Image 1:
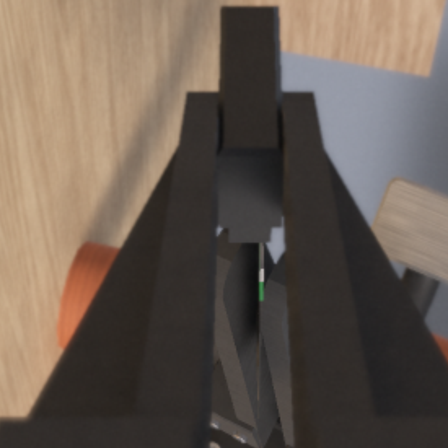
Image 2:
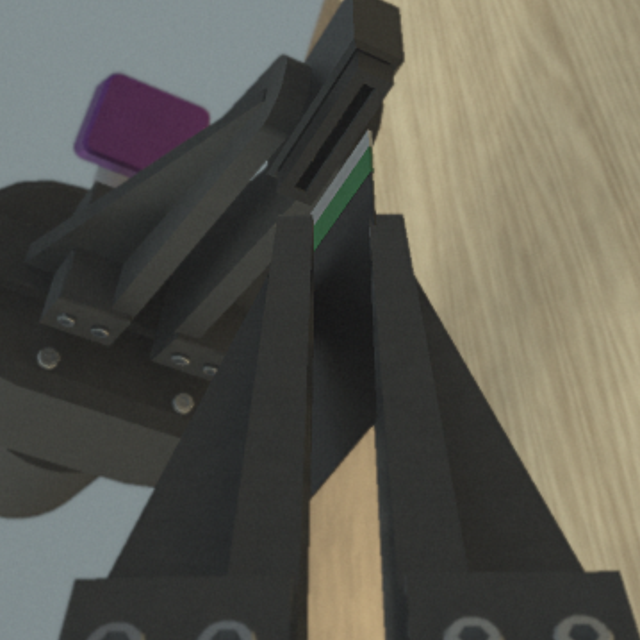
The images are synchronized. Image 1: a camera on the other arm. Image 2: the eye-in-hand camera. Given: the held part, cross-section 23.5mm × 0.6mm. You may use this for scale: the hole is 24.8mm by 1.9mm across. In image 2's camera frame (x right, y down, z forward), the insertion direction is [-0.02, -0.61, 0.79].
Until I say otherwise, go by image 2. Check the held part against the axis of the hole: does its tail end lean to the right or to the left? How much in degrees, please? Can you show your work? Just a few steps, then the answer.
Tip at [333, 183]
50 mm back along its center line: [338, 438]
If it were straight, that would be at [336, 439]
The difference has a component of 2.0 px to the right
At about 8.0 px/mm, that's 2.0 / 8.0 = 0.2 mm
Its tail end leans asin(0.2 / 50) = 0° that way
Answer: 0°

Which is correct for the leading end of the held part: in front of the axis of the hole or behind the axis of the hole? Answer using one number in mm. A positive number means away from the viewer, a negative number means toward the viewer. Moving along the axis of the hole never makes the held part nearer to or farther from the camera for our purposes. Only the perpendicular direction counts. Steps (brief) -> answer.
Image 2: tip at [333, 183], hole at [333, 140]
Image 1: tip at [261, 214], hole at [249, 171]
Let g be the gap along the axis, d the offset away from image 2's camera, and s the offset to the right in image 2
s ≈ -0.1 mm
In image 2 it looks 6.8 mm out along the axis: 0.61 g + 0.79 d = 6.8
In image 1 it looks 2.2 mm across the axis (right is positive): -0.47 d - 0.88 s = 2.2
Solving: g = 17.0 mm, d = -4.5 mm
Answer: -4.5

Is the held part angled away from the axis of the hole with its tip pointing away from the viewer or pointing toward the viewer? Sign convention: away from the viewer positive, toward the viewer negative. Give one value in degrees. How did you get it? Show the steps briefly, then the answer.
If it were straight, the held part would be seen about 40° from end-on
It's seen about 39° from end-on
Its tail end leans 40 - 39 = 1° toward the viewer, so its tip points away from the viewer
Answer: 1

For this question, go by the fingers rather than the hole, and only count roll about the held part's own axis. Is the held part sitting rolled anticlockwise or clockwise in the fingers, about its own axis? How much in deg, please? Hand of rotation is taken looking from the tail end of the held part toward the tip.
Clockwise, 29°
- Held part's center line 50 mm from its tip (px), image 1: [257, 358]
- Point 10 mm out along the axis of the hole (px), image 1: [249, 207]
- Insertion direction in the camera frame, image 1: [0.00, -0.72, -0.69]
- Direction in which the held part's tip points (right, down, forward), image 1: [0.00, -0.72, -0.69]
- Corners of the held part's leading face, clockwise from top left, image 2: [366, 131], [370, 133], [301, 232], [298, 231]
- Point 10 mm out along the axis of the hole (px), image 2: [334, 177]
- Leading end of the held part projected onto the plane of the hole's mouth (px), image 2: [332, 119]
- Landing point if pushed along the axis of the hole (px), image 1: [262, 154]
